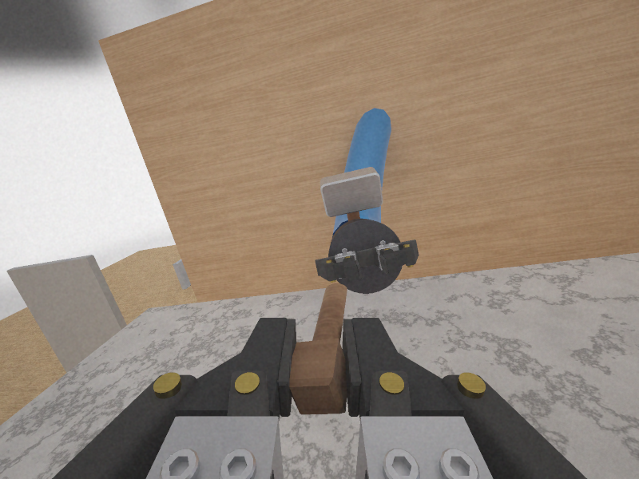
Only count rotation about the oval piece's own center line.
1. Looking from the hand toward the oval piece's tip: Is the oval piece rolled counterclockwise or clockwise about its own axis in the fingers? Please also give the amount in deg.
16° counterclockwise
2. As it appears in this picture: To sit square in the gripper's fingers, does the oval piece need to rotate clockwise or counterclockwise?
clockwise
